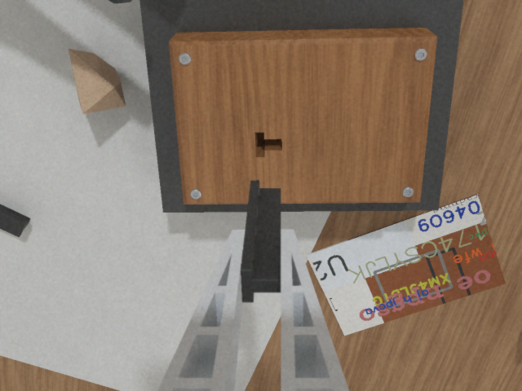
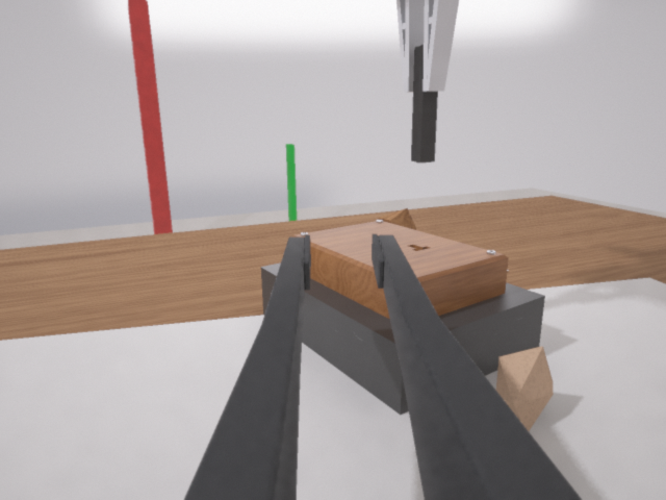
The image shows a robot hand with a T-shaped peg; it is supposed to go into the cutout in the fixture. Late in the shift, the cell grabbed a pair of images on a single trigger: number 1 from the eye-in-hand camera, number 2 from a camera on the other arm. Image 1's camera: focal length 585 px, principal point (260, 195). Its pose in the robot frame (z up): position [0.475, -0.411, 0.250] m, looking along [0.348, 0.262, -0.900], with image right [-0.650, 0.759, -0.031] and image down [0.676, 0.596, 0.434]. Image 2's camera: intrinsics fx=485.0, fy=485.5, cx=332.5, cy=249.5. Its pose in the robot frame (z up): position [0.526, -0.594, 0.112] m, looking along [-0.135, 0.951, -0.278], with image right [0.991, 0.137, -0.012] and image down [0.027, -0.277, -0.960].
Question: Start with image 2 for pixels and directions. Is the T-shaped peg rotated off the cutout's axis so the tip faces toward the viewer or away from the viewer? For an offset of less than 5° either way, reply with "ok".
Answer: ok
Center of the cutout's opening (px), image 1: (268, 144)
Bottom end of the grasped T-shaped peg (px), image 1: (266, 193)
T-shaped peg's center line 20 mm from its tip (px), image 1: (264, 224)
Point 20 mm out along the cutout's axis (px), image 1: (267, 165)
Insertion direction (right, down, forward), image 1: [0.03, -0.43, 0.90]
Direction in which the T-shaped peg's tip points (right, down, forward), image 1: [0.03, -0.43, 0.90]
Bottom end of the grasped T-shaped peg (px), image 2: (420, 161)
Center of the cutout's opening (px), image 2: (416, 247)
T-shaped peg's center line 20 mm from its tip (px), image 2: (422, 117)
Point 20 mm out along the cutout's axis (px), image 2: (418, 206)
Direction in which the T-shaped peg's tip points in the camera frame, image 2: [0.01, 0.96, 0.28]
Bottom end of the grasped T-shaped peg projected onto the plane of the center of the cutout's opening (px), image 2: (417, 247)
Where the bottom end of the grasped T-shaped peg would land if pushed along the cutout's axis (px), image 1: (268, 145)
